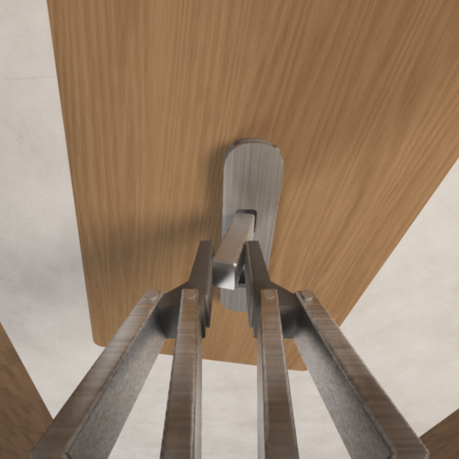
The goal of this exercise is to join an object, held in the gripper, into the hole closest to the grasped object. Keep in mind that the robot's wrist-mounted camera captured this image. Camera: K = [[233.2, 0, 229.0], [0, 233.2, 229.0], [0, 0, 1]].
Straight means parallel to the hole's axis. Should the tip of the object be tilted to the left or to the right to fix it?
The tip should be tilted to the left.
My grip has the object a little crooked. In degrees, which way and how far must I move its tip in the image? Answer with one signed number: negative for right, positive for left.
14.5°
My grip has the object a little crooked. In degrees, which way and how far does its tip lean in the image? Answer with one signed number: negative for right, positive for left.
-14.5°
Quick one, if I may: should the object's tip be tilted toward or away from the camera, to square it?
Toward
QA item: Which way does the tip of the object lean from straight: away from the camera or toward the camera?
The tip leans 2.2° away from the camera.
